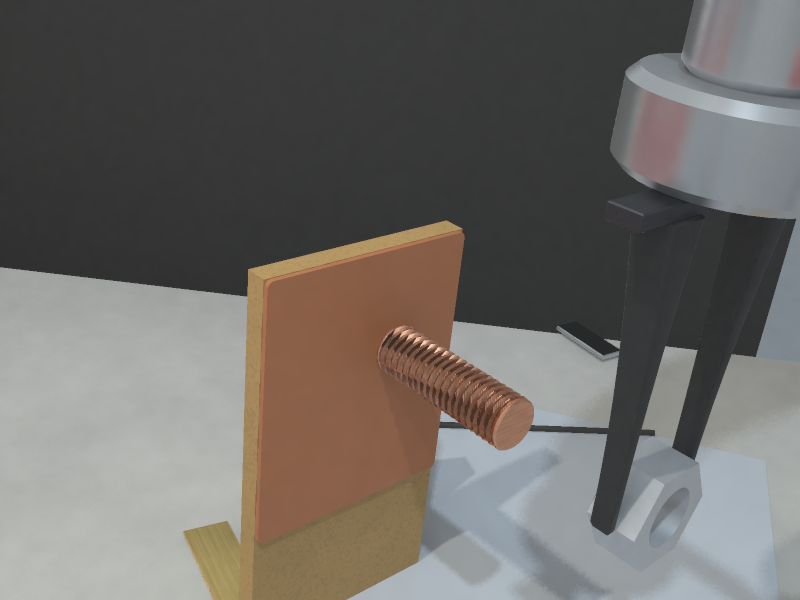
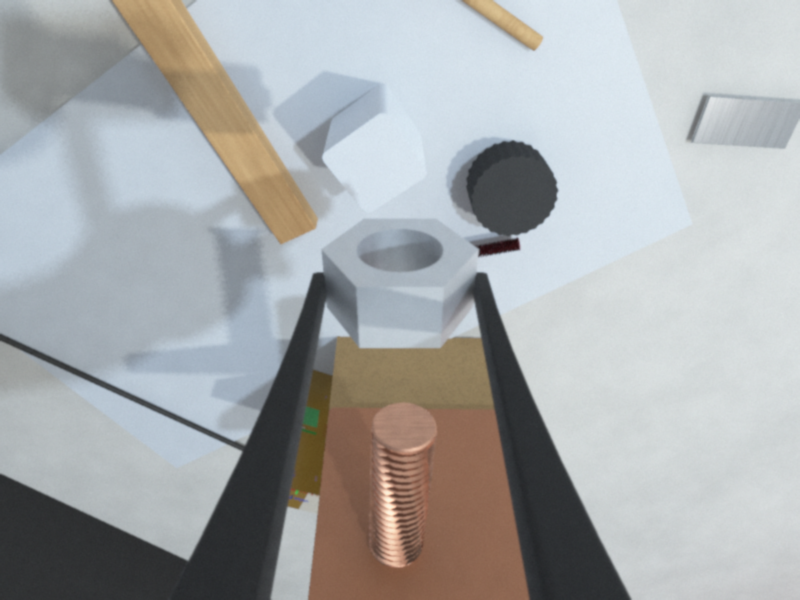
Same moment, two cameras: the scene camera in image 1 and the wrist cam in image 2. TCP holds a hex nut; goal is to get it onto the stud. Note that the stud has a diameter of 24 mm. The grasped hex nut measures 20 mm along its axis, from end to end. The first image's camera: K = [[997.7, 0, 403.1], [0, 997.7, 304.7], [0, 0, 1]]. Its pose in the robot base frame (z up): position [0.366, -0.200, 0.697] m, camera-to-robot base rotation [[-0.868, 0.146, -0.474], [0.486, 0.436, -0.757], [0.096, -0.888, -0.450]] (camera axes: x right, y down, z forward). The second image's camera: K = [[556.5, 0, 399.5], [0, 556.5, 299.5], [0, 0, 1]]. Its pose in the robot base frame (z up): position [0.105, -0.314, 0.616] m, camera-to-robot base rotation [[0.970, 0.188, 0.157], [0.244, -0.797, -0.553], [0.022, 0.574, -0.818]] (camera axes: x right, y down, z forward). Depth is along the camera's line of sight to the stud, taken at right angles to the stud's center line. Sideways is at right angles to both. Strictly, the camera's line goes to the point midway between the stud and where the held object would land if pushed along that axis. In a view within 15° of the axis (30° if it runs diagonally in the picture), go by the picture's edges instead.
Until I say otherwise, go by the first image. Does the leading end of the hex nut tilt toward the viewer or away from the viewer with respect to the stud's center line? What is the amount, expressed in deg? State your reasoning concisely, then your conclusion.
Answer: Leading end at [622, 489]
20 mm back along its center line: [668, 517]
If it were straight, that would be at [667, 518]
The difference has a component of 0.8 px away from the viewer
At about 1.09 px/mm, that's 0.8 / 1.09 = 0.7 mm
Its back end leans asin(0.7 / 20) = 2° that way, so its leading end points toward the viewer
Answer: 2° toward

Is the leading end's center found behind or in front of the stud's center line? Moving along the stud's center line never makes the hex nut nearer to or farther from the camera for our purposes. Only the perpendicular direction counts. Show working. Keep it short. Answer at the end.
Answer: The first image: leading end at [622, 489], stud at [515, 425]
The second image: leading end at [400, 307], stud at [404, 424]
Let g be the gap along the axis, d the offset away from the first image's camera, and s the offset downward in the first image
s ≈ -2.3 mm
In the first image it looks 45.3 mm out along the axis: 0.86 g + 0.52 d = 45.3
In the second image it looks -3.8 mm across the axis (right is positive): -0.83 d + 0.56 s = -3.8
Solving: g = 50.8 mm, d = 3.0 mm
Answer: Behind

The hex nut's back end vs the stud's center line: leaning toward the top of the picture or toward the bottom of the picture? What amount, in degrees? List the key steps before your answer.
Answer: Leading end at [622, 489]
20 mm back along its center line: [668, 517]
If it were straight, that would be at [667, 518]
The difference has a component of 1.5 px toward the top of the picture
At about 2.81 px/mm, that's 1.5 / 2.81 = 0.5 mm
Its back end leans asin(0.5 / 20) = 1° that way, so its leading end points toward the bottom of the picture
Answer: 1° up
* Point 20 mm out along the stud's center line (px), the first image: [552, 450]
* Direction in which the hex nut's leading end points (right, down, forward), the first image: [-0.68, -0.39, 0.62]
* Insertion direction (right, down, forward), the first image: [-0.65, -0.40, 0.65]
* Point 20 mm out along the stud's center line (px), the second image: [407, 383]
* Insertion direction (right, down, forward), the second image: [-0.04, 0.82, 0.57]
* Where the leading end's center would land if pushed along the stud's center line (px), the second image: [393, 424]
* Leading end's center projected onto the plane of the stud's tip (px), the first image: [521, 423]

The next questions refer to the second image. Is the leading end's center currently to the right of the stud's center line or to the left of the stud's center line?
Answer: Left
